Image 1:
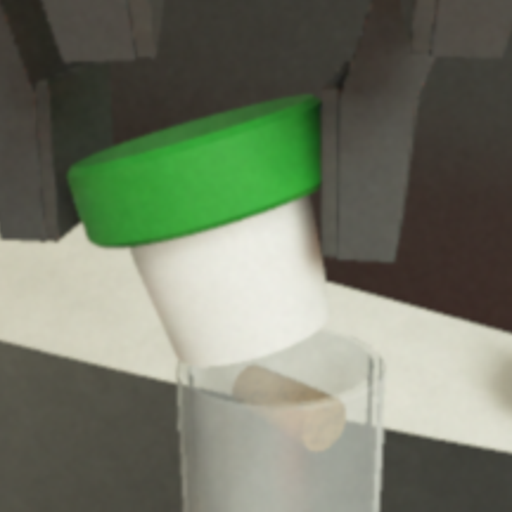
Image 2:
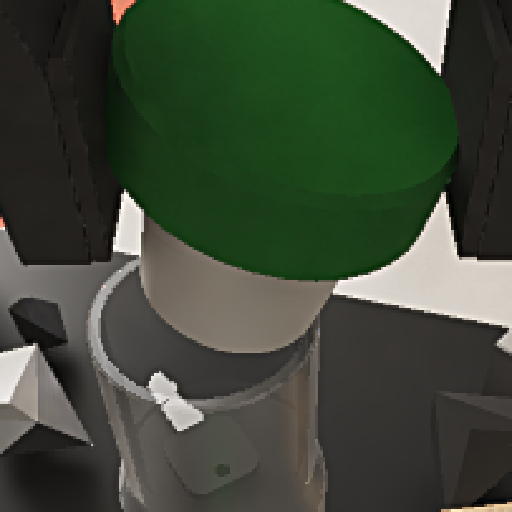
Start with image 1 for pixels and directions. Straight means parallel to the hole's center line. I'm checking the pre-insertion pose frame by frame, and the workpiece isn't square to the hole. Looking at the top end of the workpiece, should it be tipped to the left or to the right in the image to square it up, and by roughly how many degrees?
To the right, about 16°

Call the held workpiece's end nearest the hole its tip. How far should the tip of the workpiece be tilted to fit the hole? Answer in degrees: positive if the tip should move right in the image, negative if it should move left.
-16°

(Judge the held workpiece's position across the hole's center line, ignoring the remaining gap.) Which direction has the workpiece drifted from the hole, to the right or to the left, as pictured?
It has drifted to the left.

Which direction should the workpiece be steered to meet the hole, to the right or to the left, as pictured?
It should be steered to the right.

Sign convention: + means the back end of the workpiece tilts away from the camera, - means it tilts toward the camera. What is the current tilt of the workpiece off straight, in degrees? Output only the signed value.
+4
